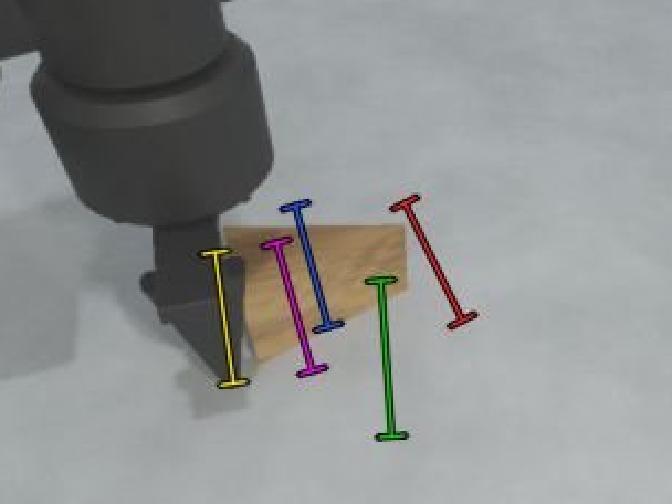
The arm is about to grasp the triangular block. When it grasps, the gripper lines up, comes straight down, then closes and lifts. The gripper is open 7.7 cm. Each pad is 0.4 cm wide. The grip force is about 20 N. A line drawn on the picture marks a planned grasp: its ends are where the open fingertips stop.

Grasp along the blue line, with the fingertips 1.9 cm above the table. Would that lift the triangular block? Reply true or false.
true
